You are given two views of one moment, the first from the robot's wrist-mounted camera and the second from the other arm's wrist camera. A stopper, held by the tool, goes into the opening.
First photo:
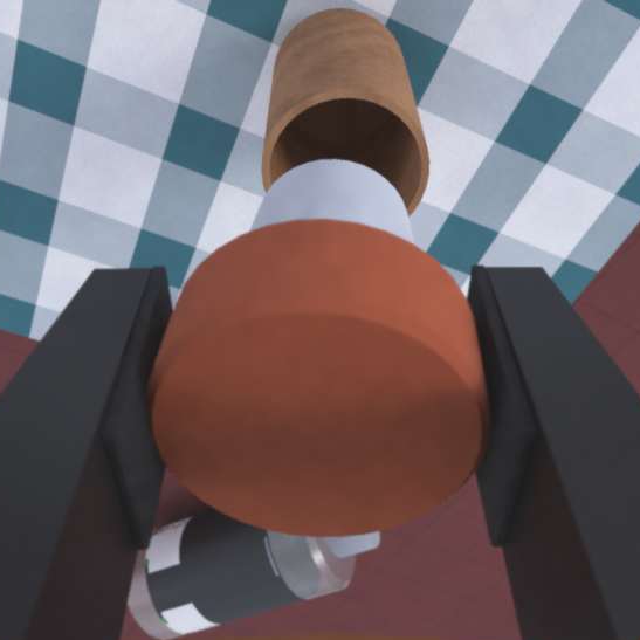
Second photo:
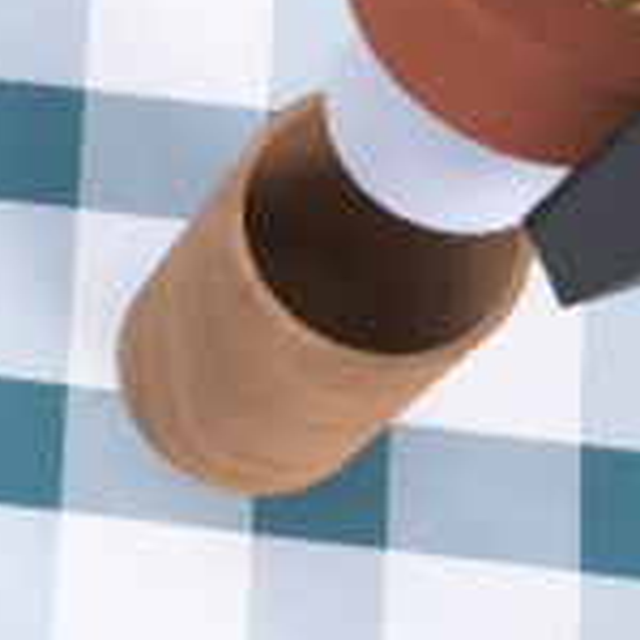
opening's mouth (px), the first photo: (345, 173)
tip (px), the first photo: (332, 230)
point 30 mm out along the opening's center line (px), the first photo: (352, 278)
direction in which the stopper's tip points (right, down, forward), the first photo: [0.05, -0.65, 0.76]
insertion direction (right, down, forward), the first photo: [-0.01, -0.65, 0.76]
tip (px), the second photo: (454, 115)
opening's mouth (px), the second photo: (380, 224)
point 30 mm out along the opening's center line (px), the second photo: (499, 96)
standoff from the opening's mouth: 19 mm
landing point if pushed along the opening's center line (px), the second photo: (380, 197)
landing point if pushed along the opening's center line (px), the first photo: (330, 167)

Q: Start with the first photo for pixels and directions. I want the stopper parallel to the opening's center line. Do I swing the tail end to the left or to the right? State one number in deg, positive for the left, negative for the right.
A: -3

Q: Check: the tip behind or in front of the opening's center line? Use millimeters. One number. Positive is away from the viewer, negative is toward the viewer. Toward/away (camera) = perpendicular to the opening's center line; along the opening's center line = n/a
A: -1

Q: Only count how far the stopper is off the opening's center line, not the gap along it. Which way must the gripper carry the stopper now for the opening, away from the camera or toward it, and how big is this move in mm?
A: Away from the camera, 1 mm.

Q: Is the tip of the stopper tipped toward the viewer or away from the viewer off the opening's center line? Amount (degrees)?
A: 0°
